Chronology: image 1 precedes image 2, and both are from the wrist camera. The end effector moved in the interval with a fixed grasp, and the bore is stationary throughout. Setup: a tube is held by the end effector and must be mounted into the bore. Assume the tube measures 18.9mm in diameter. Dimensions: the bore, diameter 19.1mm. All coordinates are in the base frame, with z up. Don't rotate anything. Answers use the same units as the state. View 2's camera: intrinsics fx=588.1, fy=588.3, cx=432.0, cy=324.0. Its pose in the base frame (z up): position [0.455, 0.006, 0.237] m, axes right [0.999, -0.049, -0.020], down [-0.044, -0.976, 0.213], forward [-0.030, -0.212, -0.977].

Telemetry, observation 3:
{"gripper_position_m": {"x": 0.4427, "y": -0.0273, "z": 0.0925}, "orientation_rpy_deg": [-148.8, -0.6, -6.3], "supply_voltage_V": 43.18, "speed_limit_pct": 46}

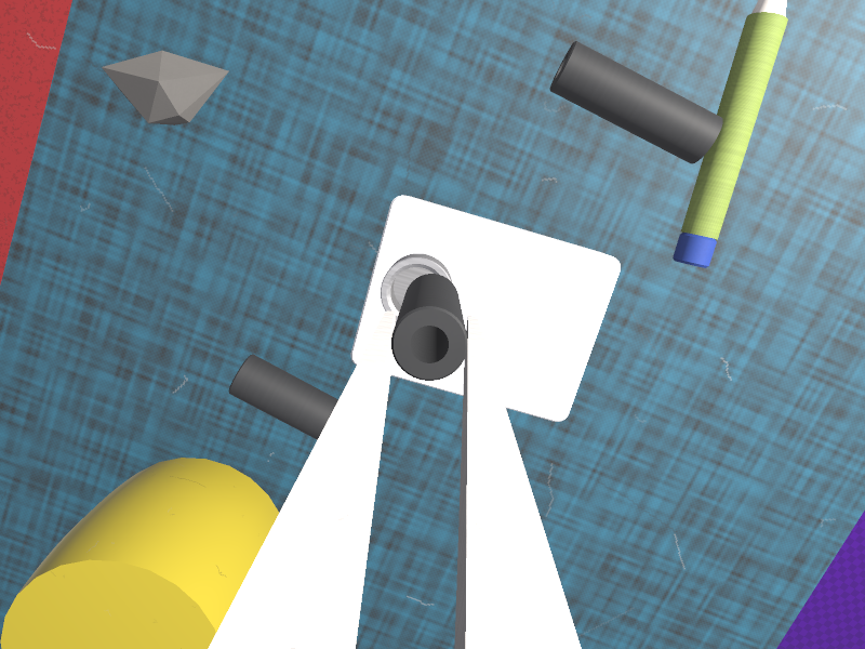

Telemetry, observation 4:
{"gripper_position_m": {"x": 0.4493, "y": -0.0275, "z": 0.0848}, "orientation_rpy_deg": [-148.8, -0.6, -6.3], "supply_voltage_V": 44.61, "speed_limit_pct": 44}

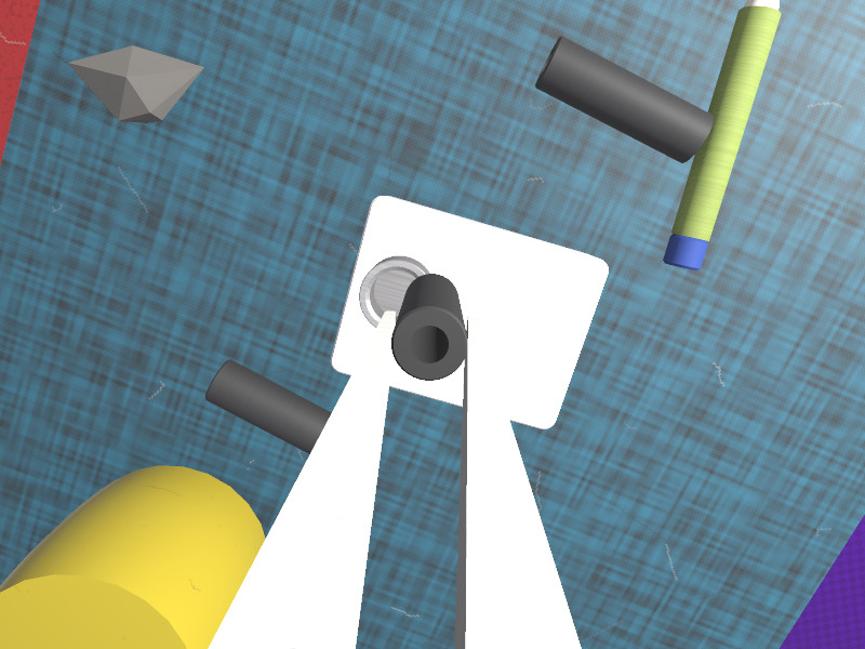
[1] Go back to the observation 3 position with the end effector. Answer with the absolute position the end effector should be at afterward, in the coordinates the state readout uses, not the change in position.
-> {"x": 0.4427, "y": -0.0273, "z": 0.0925}
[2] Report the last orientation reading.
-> [-148.8, -0.6, -6.3]
